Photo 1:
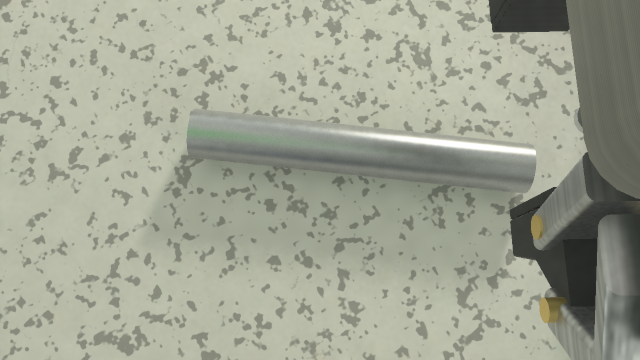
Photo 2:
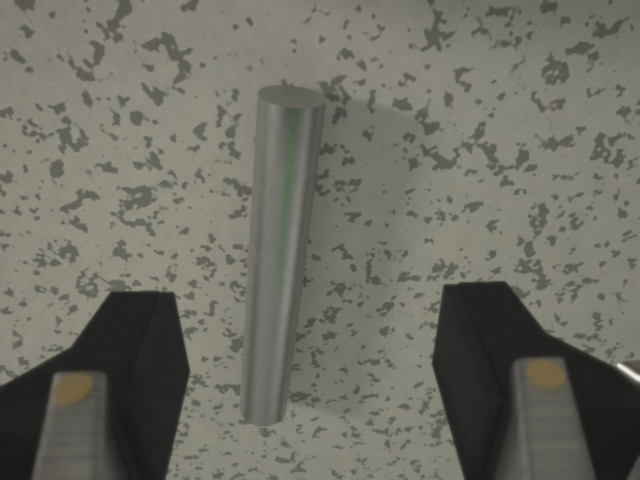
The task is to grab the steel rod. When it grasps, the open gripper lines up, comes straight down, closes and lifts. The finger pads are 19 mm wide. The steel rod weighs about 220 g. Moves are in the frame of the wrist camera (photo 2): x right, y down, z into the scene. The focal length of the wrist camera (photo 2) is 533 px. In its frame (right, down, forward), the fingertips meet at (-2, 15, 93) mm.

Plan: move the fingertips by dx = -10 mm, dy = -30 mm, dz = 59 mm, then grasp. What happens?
It's held firmly, and lifts cleanly.
